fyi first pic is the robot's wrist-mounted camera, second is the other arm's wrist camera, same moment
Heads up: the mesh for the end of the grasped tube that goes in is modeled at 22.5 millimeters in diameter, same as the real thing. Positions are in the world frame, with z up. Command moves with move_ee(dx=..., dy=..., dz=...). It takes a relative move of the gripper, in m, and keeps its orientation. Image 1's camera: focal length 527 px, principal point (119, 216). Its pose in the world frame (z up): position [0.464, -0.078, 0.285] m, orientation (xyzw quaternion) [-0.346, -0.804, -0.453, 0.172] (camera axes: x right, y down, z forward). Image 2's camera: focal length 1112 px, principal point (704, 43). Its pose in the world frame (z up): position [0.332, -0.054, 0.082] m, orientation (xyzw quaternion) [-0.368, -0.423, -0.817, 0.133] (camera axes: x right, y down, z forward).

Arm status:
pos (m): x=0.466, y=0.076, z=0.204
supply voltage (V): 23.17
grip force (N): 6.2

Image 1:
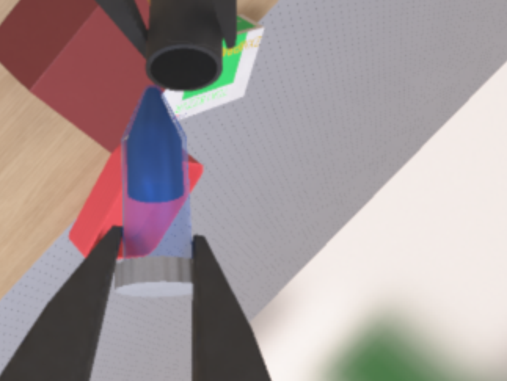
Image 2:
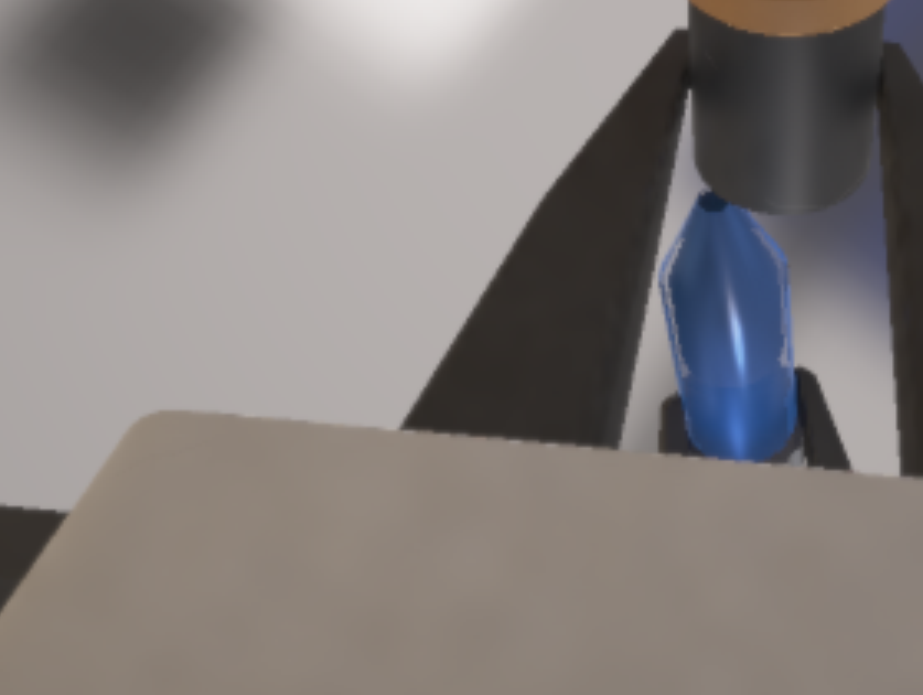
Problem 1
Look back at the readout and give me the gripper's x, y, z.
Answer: x=0.466, y=0.076, z=0.204
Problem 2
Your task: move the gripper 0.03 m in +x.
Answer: move_ee(dx=0.030, dy=0.000, dz=0.000)
